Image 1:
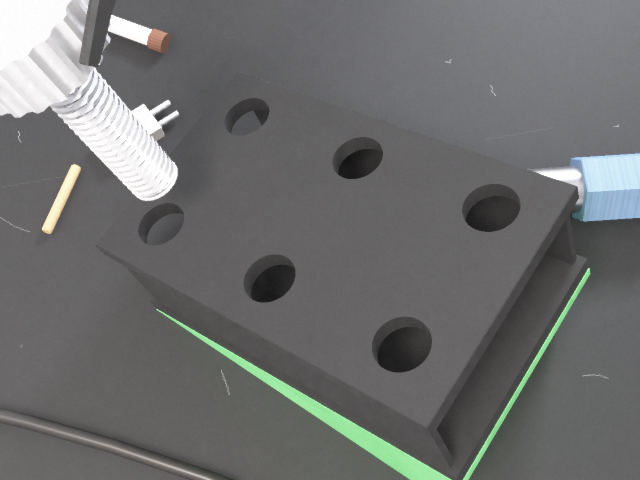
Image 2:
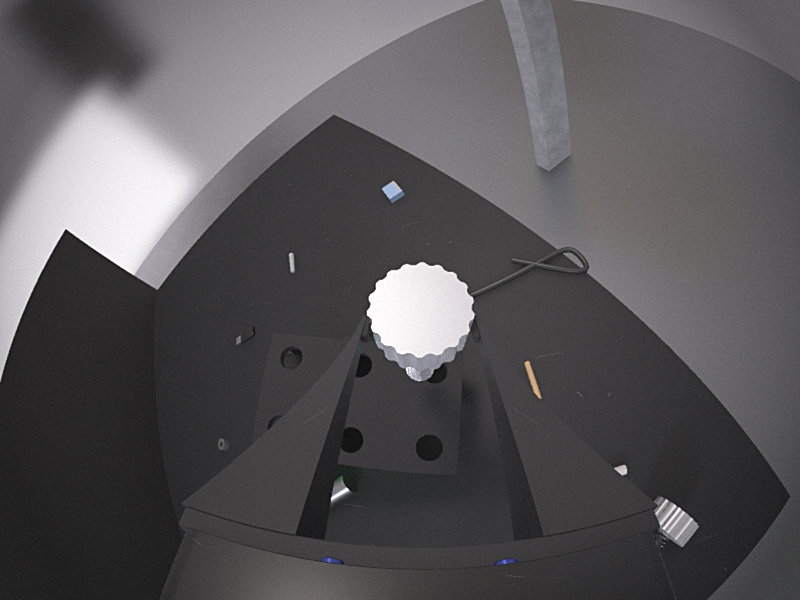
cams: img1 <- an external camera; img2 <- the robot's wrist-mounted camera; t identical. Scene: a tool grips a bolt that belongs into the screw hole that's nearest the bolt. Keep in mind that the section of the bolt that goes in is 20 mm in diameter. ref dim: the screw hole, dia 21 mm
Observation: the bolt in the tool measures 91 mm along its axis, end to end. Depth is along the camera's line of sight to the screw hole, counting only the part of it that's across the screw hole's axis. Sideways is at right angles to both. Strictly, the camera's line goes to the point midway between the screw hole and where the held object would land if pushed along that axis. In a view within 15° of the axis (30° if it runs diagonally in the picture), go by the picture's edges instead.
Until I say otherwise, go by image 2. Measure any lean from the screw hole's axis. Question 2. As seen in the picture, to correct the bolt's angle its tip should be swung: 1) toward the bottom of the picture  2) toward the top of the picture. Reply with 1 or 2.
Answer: 2

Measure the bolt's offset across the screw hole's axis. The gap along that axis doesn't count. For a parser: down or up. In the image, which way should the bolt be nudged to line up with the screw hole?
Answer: up

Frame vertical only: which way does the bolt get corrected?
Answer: Toward the top

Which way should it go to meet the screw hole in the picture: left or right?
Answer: Right

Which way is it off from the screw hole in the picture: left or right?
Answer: Left
